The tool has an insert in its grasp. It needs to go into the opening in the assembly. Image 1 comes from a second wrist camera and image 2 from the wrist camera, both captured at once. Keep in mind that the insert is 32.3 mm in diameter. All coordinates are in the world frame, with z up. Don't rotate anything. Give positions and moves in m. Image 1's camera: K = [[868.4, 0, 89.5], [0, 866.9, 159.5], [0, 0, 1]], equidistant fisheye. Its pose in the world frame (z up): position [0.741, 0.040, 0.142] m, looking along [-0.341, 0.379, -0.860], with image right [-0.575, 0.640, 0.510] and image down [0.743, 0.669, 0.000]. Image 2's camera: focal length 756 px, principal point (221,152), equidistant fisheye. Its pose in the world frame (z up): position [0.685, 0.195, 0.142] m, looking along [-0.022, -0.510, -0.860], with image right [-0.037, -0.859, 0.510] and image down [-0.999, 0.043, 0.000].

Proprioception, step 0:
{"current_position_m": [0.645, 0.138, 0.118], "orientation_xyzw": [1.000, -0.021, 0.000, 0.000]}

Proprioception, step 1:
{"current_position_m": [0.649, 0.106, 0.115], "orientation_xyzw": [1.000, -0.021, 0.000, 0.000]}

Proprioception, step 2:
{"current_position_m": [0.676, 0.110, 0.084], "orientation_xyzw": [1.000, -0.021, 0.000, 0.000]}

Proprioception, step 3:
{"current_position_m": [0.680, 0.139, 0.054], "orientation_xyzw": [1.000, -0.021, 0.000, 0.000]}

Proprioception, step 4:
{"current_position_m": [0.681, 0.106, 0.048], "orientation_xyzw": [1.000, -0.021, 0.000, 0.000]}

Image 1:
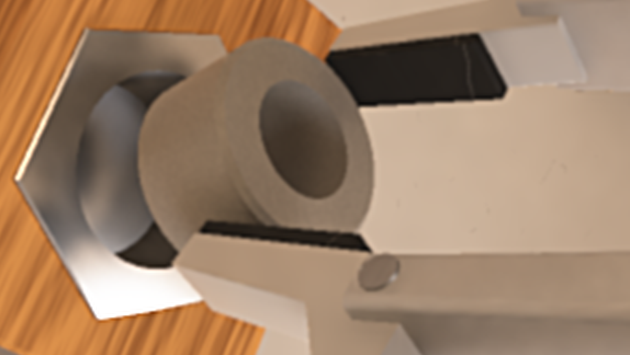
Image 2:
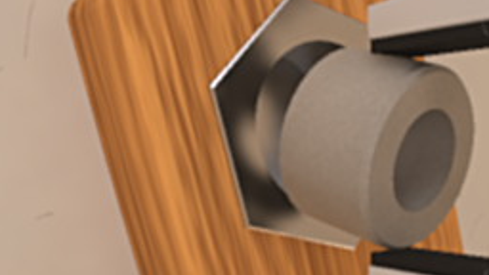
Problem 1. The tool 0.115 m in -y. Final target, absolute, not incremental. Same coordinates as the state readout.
[0.681, -0.009, 0.048]

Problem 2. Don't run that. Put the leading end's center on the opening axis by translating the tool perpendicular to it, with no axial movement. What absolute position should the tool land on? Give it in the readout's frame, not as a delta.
[0.683, 0.102, 0.048]

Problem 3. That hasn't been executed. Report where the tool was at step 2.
[0.676, 0.110, 0.084]

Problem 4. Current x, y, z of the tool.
[0.681, 0.106, 0.048]

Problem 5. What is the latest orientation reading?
[1.000, -0.021, 0.000, 0.000]
